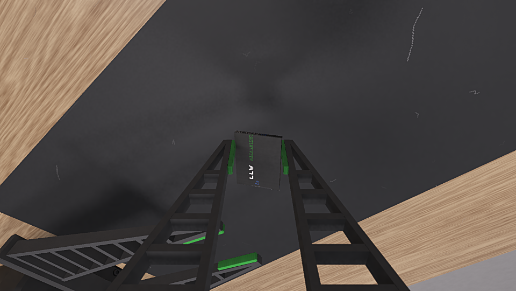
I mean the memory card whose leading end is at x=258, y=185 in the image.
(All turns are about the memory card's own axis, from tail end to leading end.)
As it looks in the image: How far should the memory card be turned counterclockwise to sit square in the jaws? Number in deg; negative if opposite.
+15.4
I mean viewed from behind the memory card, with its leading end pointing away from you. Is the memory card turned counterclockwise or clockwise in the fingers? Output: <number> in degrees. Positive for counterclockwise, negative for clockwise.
-15.4
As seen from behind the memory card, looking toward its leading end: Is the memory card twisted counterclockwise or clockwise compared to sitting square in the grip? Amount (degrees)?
15.4° clockwise
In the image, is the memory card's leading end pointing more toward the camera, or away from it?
away
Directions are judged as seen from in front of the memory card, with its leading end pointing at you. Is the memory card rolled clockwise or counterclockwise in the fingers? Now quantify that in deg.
15.4° counterclockwise
